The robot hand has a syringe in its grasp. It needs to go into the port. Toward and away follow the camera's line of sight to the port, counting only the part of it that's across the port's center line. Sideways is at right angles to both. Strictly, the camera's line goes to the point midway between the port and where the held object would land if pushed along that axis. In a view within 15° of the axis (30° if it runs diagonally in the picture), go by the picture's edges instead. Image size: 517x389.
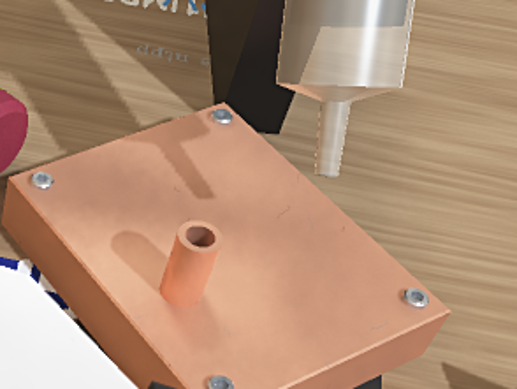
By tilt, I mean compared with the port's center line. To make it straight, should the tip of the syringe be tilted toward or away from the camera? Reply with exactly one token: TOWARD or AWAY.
AWAY

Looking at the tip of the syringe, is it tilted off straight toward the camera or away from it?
Toward

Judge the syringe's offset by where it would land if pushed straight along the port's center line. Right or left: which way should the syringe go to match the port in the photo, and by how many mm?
Left, 17.9 mm

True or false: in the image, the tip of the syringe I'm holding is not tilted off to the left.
True

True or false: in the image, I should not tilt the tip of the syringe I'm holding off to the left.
False

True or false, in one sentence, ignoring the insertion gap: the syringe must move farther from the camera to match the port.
False, it must not move farther from the camera.

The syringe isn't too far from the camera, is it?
Yes, it is.

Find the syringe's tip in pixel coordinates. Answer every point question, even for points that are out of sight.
[326, 175]

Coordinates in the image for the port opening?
[200, 236]

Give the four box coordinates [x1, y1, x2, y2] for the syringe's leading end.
[314, 174, 337, 176]

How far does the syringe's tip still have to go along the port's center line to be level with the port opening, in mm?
9.6 mm

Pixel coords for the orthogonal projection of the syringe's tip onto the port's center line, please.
[212, 201]

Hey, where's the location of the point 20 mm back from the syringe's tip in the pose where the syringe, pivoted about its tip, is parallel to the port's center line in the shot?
[363, 93]
